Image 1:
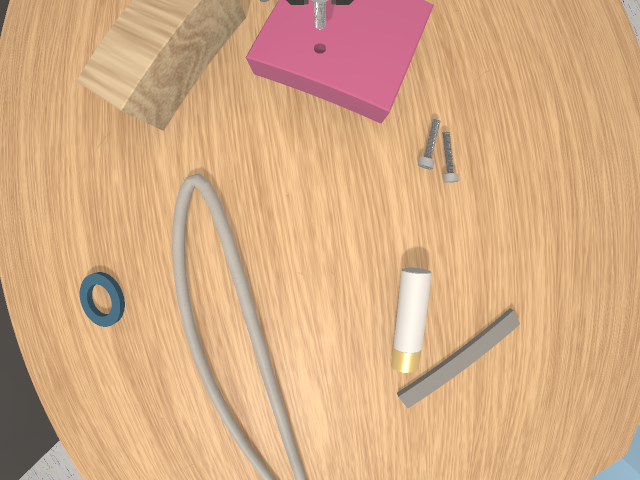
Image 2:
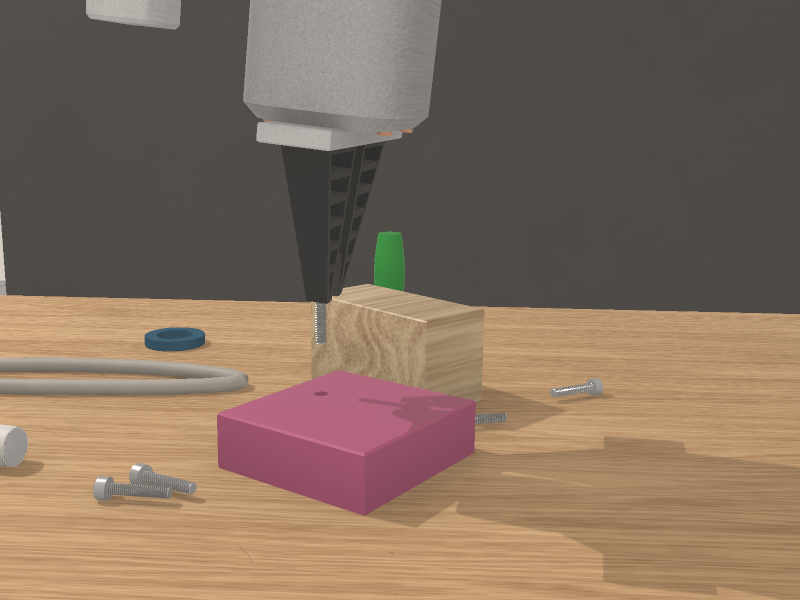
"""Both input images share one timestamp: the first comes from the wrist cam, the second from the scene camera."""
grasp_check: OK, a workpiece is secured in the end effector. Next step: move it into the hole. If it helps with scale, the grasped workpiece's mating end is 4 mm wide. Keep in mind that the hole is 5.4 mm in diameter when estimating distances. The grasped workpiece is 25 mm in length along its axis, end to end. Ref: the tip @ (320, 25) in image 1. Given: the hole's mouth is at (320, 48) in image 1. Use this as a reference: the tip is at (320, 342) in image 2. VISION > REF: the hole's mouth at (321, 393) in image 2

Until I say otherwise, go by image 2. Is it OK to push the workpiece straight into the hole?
Yes. It's lined up and straight, so guide it straight in.
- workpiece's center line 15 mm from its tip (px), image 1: (320, 3)
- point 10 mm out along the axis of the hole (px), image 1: (320, 37)
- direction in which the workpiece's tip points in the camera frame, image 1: [0.00, -0.10, 1.00]
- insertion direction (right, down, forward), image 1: [0.00, -0.10, 1.00]
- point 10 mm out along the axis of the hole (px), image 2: (321, 367)
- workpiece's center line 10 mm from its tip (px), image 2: (320, 316)
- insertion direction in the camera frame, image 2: [-0.01, 0.98, 0.20]
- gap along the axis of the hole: 20 mm
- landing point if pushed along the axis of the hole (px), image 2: (321, 393)
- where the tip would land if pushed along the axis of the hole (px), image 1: (320, 48)
